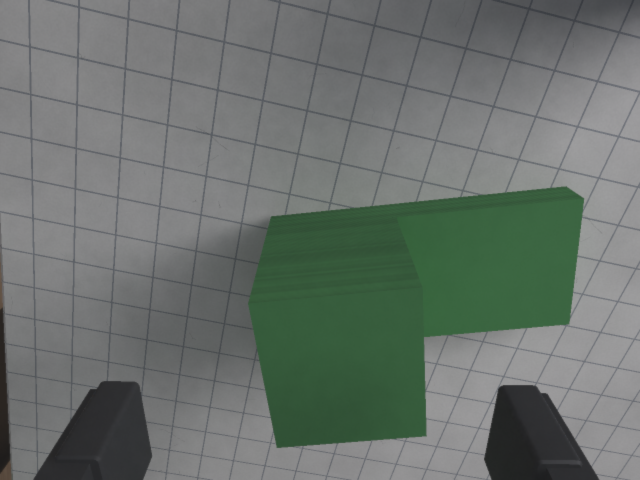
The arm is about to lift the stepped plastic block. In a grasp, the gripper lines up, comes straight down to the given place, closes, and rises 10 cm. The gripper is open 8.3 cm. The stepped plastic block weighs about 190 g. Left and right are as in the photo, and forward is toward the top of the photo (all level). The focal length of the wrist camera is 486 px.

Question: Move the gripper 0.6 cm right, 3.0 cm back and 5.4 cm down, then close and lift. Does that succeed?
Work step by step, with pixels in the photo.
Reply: Open fingertips: (224, 372) and (449, 375)
Their height above the table: 3.6 cm
Way in: clear.
The fingers overlap it by 2.9 cm from their tips.
Width at the pads: 4.8 cm
Once gripped, the pads press on it head-on.
Weight: about 190 g
Center of mass: (376, 301), 2.8 cm horizontally from the middle of where it's gripped
The pads can hold that.
Answer: Yes

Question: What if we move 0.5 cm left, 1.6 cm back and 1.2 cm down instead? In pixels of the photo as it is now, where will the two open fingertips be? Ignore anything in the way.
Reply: (151, 431) and (450, 434)

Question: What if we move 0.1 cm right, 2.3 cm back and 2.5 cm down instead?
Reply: (186, 416) and (455, 419)
